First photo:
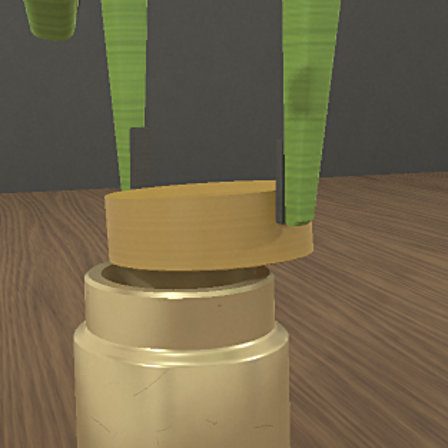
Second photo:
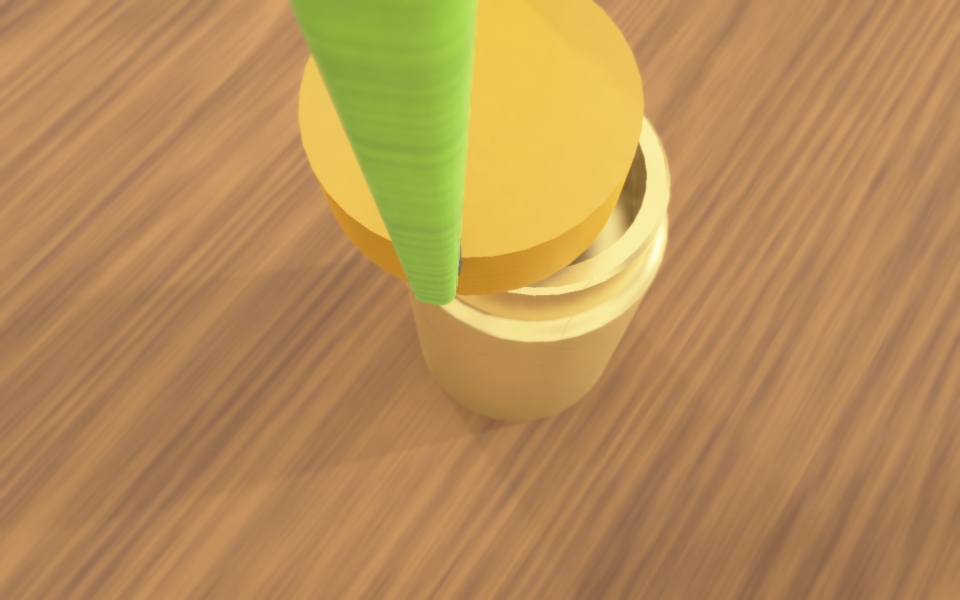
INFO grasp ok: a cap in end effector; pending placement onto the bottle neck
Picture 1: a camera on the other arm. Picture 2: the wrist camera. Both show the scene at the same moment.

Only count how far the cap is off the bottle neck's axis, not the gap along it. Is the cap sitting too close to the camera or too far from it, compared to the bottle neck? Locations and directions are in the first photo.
Too far

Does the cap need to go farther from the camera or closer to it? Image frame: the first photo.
Closer to the camera, by 8.7 mm.

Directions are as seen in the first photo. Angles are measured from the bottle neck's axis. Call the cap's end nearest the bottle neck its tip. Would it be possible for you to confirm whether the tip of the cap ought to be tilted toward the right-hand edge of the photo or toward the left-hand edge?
It ought to be tilted toward the left-hand edge.

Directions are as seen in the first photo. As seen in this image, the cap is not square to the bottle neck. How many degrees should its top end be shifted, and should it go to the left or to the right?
3 degrees, to the right

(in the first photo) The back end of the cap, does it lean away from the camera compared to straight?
Yes

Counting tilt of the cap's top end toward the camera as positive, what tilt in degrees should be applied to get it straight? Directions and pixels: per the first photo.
3°

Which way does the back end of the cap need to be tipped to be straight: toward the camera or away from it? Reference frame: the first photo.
The back end needs to be tipped toward the camera.

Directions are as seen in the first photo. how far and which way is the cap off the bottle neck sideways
9.2 mm right

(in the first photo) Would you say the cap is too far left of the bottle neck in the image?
No
